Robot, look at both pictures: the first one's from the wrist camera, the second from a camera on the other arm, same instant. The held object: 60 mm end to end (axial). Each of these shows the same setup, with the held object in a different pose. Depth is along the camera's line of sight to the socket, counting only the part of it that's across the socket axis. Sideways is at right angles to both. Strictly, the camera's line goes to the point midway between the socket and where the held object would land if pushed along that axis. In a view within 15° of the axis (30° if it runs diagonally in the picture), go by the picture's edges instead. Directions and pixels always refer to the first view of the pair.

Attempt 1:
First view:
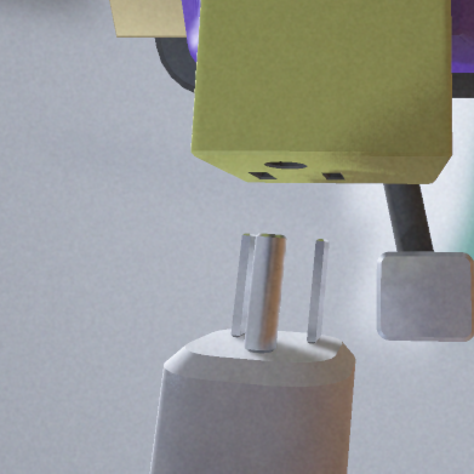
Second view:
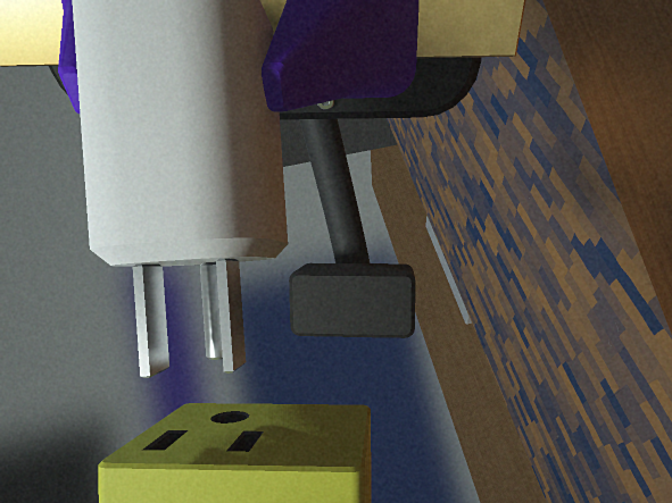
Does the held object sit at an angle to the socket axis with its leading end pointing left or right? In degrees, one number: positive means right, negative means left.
+3

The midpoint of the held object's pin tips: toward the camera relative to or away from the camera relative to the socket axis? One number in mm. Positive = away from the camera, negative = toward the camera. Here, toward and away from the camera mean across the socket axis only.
+0.3

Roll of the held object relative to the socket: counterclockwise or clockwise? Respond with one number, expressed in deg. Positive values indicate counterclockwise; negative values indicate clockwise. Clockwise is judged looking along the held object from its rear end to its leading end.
+1

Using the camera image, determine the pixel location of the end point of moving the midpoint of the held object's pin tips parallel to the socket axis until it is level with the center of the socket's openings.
(283, 171)

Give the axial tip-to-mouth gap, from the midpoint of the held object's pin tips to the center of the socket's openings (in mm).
10.8 mm

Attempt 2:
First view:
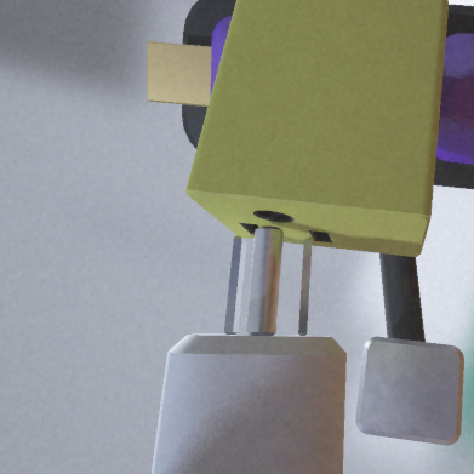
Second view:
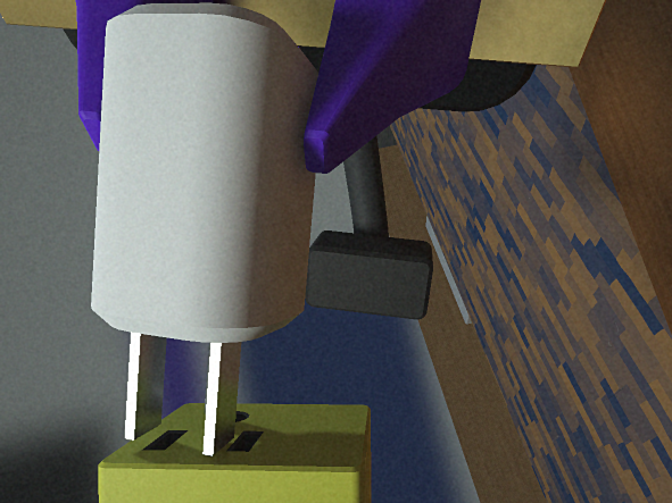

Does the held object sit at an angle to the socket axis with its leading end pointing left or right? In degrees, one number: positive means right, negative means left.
-6

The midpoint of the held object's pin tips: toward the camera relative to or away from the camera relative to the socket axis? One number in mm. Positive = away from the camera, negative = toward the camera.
+3.2

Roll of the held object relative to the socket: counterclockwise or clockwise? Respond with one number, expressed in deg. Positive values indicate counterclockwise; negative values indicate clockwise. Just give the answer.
-9

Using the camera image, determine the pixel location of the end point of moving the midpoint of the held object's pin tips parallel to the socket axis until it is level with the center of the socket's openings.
(273, 228)

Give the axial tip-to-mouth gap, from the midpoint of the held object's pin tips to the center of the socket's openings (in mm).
1.2 mm

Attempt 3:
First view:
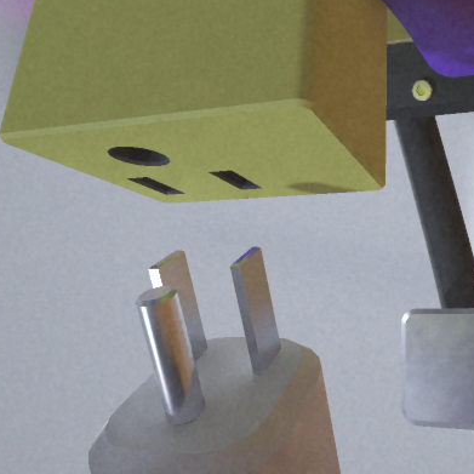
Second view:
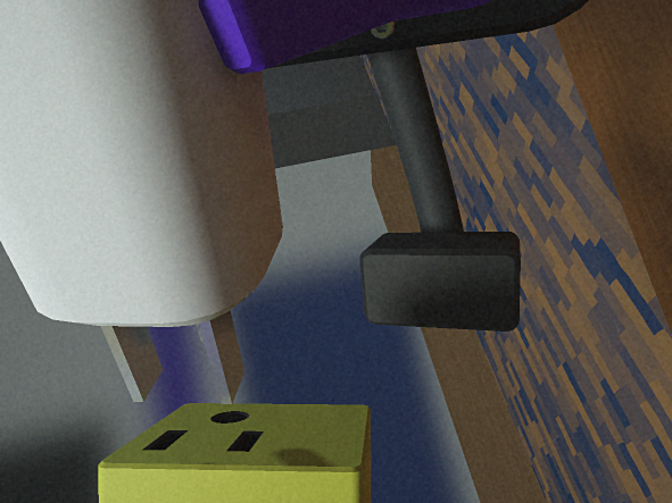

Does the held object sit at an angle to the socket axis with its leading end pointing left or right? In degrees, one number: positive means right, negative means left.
-19

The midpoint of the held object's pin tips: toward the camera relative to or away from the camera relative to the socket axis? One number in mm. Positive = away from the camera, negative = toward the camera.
+4.3

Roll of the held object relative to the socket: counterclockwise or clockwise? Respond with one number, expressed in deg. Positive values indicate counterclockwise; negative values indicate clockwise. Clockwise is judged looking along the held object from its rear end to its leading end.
-1

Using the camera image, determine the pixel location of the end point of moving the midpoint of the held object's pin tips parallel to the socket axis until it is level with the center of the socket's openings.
(195, 184)

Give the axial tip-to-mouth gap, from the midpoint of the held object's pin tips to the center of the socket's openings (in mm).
12.1 mm

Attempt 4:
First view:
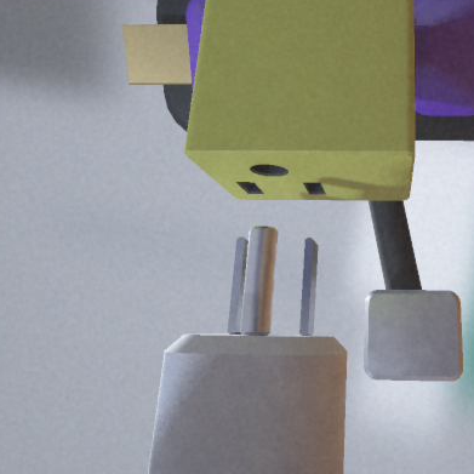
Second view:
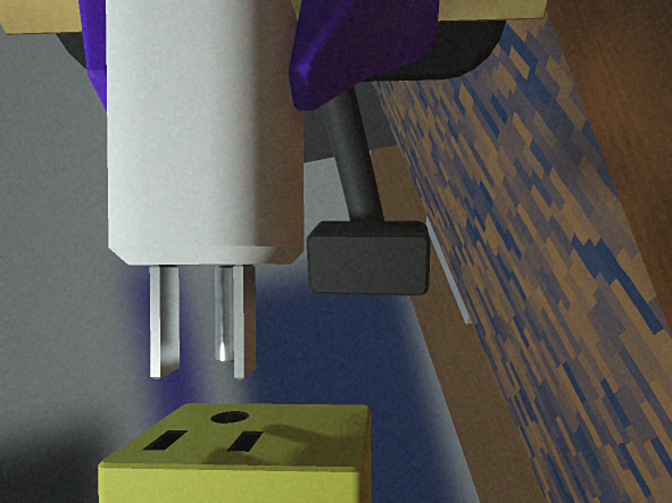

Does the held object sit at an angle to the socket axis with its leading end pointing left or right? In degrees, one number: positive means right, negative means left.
0

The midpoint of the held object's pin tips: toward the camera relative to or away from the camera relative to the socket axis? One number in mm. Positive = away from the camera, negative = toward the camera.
0.0

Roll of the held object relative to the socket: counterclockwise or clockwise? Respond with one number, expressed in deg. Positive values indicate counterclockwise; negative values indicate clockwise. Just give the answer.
0

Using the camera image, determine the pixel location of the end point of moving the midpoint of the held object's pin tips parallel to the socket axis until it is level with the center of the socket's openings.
(276, 180)

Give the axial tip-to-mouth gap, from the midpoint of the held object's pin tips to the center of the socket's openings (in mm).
10.3 mm

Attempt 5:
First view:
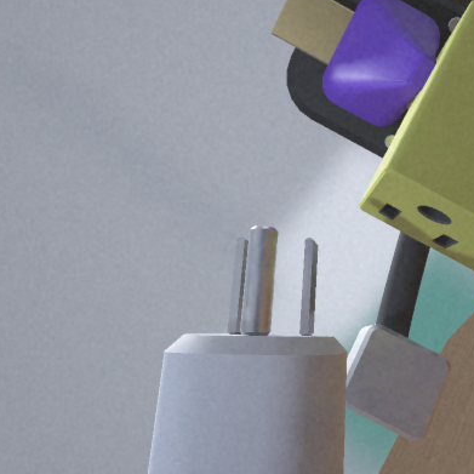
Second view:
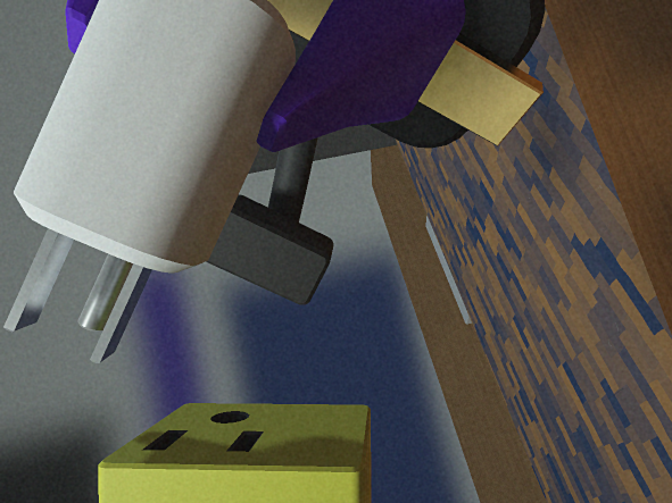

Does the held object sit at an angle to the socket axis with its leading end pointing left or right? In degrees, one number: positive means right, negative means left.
-25

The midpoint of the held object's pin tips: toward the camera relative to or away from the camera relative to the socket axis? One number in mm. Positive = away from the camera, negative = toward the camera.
-0.5

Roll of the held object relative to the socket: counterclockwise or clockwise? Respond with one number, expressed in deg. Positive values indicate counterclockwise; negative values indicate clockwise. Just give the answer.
+13

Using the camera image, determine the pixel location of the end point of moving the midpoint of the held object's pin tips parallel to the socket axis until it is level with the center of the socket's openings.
(314, 163)

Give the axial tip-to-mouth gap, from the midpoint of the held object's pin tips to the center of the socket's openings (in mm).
15.8 mm

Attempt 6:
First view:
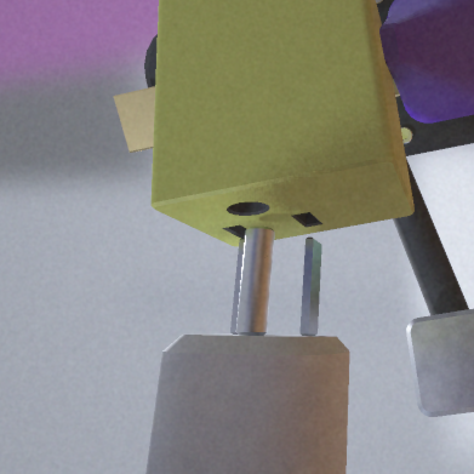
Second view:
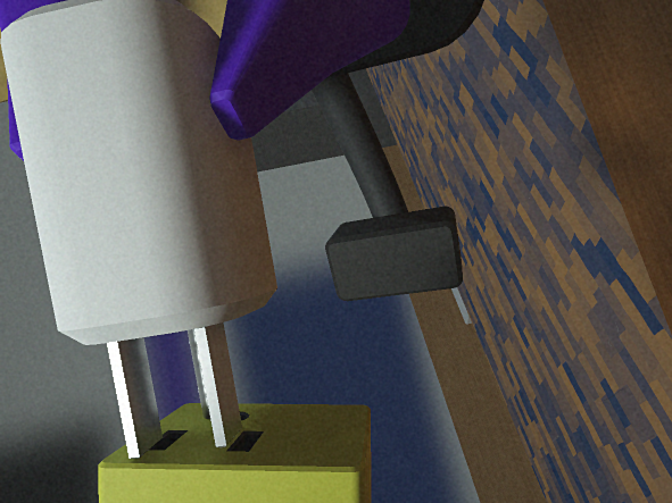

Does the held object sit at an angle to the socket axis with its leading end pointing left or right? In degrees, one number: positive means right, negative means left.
+7

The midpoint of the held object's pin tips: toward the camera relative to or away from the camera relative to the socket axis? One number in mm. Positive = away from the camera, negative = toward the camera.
+4.9

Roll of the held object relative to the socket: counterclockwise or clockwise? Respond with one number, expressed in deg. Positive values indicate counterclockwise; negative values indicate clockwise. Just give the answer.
-2

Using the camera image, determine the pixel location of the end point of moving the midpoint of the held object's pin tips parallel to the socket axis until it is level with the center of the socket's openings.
(272, 226)

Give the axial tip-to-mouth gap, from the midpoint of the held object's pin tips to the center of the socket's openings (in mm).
1.6 mm
